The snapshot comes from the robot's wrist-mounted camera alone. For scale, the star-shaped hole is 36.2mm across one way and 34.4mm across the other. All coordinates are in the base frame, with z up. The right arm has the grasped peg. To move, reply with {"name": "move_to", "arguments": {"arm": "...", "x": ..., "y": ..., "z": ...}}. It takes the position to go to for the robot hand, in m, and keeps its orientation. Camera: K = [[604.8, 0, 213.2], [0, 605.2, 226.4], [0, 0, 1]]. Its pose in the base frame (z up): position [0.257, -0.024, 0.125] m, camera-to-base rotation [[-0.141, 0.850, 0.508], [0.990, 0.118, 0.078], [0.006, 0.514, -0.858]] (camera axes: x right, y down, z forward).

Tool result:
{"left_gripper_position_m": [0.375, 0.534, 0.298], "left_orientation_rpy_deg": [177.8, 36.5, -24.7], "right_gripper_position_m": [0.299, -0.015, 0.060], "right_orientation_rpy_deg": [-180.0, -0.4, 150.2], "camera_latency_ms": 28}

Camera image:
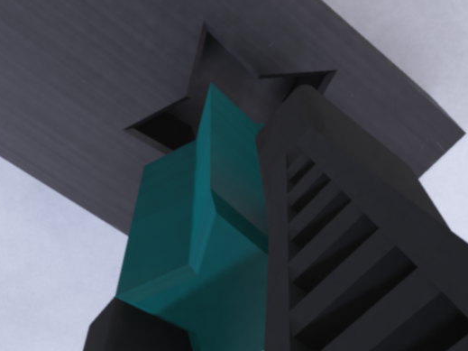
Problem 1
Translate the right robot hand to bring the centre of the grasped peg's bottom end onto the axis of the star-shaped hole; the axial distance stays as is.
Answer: {"name": "move_to", "arguments": {"arm": "right", "x": 0.298, "y": -0.015, "z": 0.060}}
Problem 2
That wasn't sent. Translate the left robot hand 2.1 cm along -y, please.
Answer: {"name": "move_to", "arguments": {"arm": "left", "x": 0.375, "y": 0.513, "z": 0.298}}
